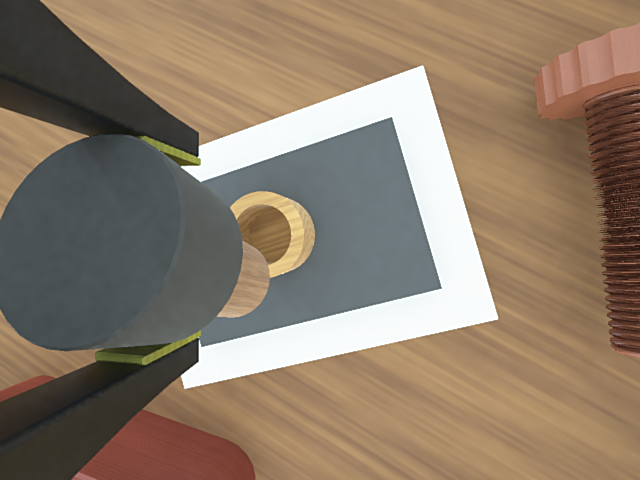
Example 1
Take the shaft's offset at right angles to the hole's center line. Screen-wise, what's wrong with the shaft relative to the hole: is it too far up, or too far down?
It's too far down on the screen.
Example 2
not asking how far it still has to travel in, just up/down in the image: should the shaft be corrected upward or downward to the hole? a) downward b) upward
b
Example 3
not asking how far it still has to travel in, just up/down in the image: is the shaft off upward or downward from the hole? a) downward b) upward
a
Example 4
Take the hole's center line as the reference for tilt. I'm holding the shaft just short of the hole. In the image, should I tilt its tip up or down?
Up
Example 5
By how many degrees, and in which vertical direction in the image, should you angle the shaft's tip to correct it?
14° up
